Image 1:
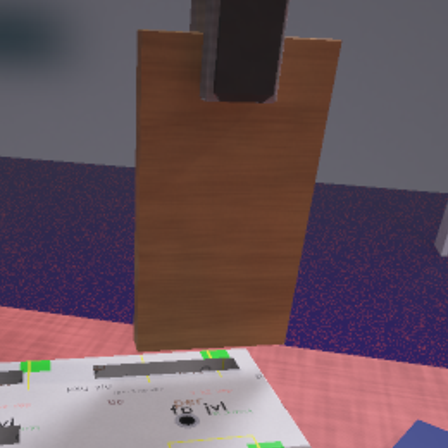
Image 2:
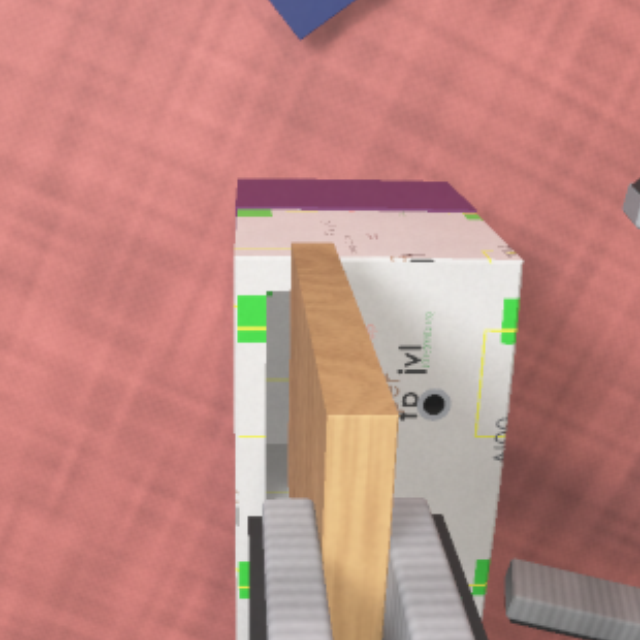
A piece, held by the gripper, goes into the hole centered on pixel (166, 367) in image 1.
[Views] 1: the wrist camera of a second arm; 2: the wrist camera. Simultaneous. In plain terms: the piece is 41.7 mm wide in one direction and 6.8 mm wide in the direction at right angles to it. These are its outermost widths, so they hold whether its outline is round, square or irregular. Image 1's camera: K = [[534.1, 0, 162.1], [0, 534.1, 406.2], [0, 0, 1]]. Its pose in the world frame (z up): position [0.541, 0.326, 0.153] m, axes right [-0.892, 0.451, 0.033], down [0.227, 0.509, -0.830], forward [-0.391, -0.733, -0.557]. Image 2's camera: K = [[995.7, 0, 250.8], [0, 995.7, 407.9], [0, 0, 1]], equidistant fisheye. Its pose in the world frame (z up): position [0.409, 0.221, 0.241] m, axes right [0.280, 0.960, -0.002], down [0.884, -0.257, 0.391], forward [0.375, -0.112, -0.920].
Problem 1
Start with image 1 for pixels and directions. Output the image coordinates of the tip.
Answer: (209, 342)
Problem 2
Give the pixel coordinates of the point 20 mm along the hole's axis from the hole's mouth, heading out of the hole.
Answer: (169, 302)
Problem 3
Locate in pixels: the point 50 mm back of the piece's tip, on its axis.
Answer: (229, 145)
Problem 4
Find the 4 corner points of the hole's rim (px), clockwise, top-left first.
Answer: (92, 365), (233, 357), (240, 369), (94, 378)
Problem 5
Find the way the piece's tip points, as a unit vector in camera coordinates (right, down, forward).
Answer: [-0.04, 0.82, 0.57]
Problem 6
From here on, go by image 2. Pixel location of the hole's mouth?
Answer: (286, 404)
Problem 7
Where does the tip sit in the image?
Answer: (309, 364)
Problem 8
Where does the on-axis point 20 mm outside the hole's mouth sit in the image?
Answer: (289, 452)
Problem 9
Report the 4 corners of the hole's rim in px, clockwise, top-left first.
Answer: (266, 290), (309, 291), (304, 507), (264, 507)
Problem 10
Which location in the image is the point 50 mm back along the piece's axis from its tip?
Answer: (336, 507)
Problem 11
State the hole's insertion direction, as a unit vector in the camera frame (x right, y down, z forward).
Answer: [0.00, -0.39, 0.92]
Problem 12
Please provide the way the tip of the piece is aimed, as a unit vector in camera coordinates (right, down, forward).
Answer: [-0.01, -0.39, 0.92]
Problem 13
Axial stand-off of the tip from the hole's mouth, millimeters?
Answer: 9.1 mm
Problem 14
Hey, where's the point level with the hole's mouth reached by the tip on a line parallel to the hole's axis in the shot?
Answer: (307, 346)
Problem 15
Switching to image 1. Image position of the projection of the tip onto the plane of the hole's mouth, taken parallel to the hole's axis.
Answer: (206, 371)
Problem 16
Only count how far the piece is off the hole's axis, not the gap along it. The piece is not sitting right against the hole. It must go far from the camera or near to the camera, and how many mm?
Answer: Far from the camera, by 0.6 mm.
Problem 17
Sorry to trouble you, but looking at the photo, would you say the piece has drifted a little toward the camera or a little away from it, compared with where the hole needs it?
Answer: toward
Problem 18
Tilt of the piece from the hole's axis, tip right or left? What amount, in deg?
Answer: 0°
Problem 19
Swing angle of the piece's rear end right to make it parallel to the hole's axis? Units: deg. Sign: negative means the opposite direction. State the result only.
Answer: 0
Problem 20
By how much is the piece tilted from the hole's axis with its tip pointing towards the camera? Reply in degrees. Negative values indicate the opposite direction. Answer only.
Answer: -1
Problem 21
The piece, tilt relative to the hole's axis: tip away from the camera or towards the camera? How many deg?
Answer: away, 1°
